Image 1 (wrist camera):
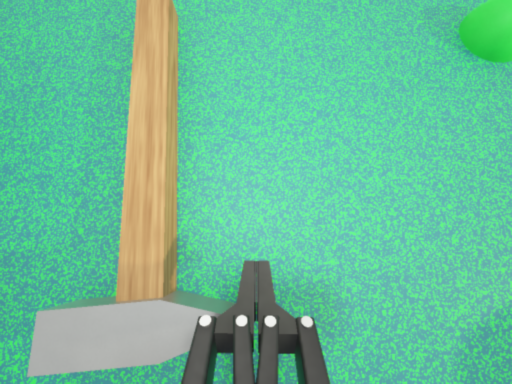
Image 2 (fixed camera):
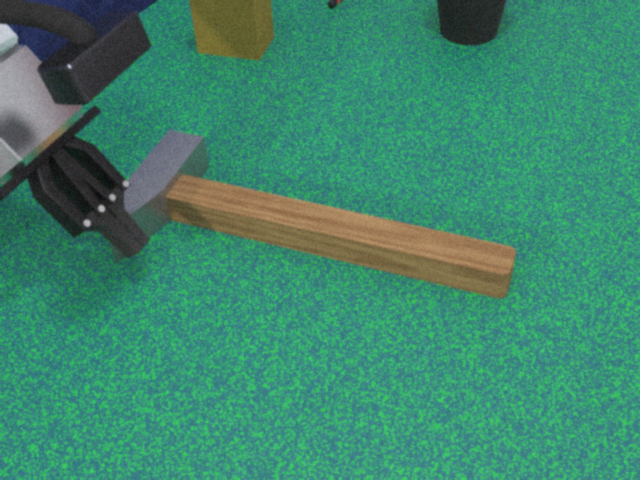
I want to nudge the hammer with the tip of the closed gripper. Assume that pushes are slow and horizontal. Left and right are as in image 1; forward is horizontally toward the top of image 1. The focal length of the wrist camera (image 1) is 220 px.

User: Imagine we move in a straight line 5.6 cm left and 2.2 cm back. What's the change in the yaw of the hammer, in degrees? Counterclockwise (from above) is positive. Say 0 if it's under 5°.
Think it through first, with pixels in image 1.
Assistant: The push goes from (256, 269) to (157, 311).
In image 1, it goes mostly left.
The center of mass is at (140, 293). Projected to the push's height, it's at (130, 297).
The push's line passes below the center of mass.
Pushing left, below the center of mass, turns it clockwise.
Answer: -18

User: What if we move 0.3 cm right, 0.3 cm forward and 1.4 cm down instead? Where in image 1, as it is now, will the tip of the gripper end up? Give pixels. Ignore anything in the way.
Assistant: (260, 262)

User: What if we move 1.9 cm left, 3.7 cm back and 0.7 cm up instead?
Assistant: (220, 346)

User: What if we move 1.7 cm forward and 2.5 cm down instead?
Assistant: (256, 242)

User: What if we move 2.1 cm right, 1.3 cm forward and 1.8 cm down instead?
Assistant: (286, 246)

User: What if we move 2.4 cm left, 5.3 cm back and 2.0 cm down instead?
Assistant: (217, 358)

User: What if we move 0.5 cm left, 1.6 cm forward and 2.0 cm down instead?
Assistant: (249, 243)
